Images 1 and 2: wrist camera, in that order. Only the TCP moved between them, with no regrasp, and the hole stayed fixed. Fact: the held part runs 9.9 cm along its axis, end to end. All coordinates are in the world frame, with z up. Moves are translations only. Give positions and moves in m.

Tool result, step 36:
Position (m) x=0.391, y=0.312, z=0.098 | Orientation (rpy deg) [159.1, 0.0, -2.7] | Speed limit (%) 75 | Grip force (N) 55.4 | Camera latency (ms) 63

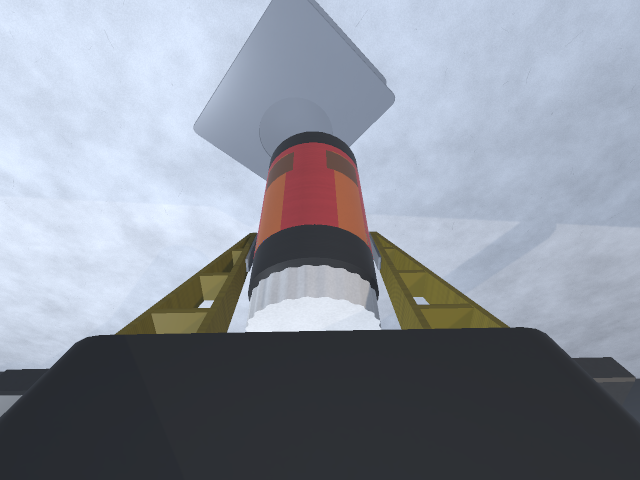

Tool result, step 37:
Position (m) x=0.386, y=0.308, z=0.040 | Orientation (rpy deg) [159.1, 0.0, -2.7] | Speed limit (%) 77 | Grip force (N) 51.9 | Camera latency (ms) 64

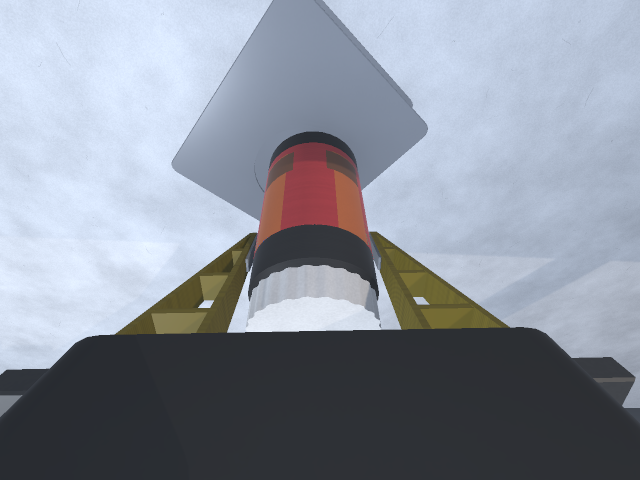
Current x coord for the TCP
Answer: 0.386
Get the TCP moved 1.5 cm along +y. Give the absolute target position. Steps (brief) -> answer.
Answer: Now at x=0.386, y=0.308, z=0.040
Move by x=0.000, y=0.015, z=0.000
x: 0.386 + 0.000 = 0.386
y: 0.308 + 0.015 = 0.323
z: 0.040 + 0.000 = 0.040
Answer: x=0.386, y=0.323, z=0.040
